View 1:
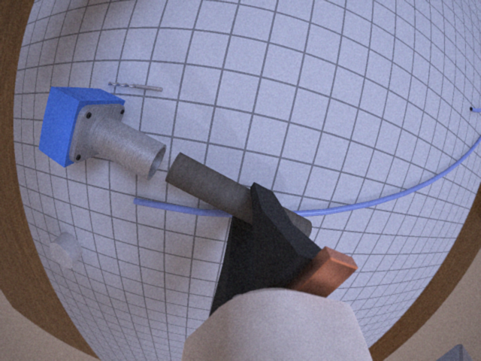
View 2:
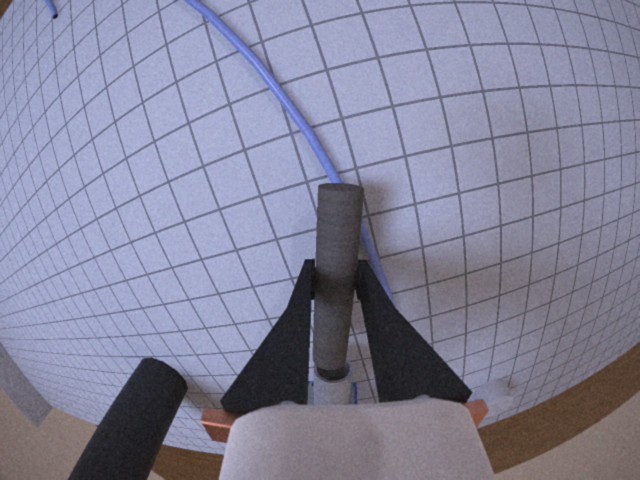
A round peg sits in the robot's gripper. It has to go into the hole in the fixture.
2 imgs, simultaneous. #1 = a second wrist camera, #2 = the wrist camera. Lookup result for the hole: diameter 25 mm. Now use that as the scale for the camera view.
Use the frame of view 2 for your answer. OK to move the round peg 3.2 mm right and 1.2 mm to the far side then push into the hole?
Yes. It's already straight, so go ahead.
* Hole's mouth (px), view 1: (157, 162)
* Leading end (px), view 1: (172, 166)
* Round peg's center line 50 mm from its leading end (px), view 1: (232, 197)
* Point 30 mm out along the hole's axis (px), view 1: (192, 180)
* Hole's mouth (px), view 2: (333, 367)
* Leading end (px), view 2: (329, 357)
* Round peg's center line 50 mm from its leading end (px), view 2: (333, 301)
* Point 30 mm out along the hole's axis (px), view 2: (334, 339)
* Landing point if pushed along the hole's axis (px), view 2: (328, 368)
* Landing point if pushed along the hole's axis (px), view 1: (158, 159)

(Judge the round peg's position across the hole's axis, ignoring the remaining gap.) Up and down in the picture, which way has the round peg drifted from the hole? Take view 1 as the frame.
Up
